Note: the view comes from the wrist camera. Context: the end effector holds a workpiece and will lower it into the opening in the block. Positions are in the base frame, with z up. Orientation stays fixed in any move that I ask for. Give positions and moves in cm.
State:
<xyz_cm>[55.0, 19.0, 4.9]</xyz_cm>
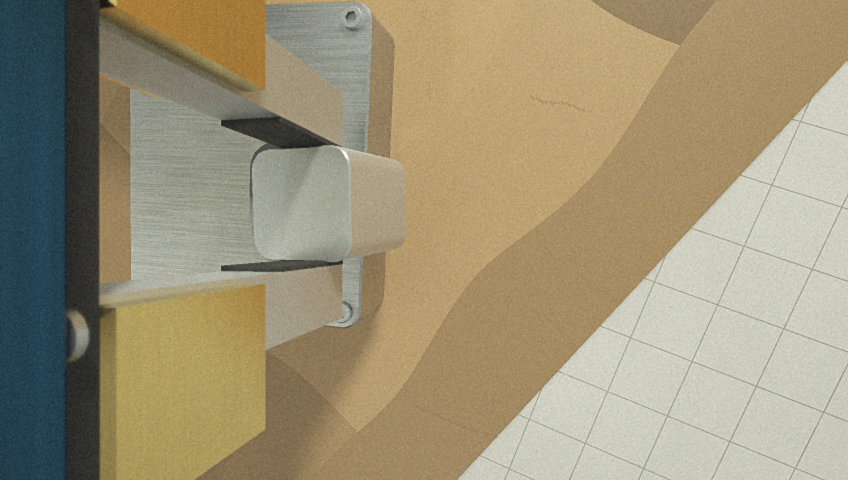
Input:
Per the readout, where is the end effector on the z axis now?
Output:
4.9

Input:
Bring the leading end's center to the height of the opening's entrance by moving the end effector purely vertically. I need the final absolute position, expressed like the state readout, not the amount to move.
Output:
[55.0, 19.0, 4.7]
